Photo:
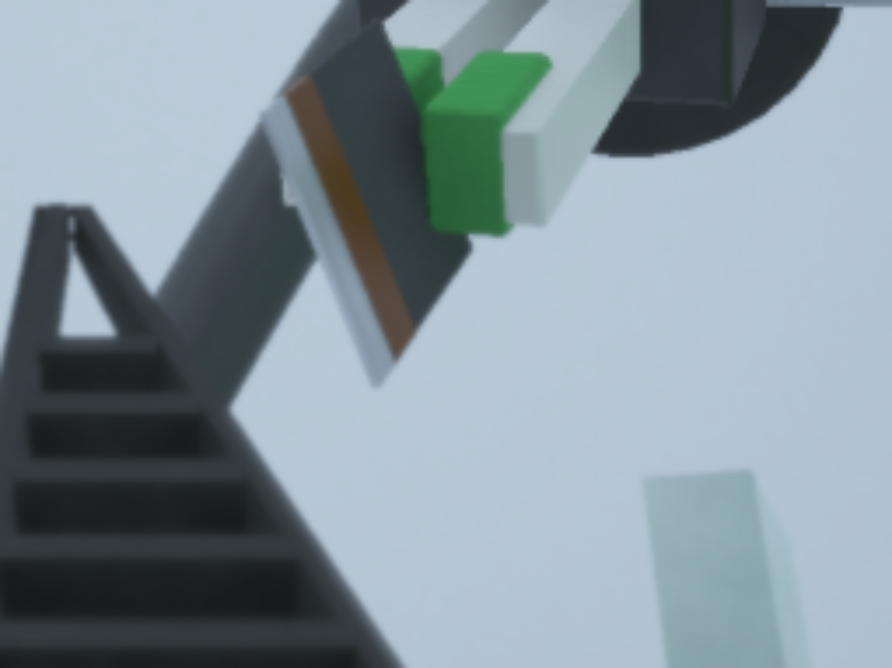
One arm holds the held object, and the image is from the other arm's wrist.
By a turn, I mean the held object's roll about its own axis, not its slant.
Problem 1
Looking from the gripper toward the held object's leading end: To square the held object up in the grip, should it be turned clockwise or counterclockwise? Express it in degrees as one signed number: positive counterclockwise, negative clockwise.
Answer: 19
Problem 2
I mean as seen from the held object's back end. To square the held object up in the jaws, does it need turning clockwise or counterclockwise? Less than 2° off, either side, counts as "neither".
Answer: counterclockwise
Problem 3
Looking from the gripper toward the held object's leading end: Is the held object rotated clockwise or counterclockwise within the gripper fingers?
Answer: clockwise
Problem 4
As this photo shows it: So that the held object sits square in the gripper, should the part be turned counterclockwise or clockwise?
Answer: clockwise
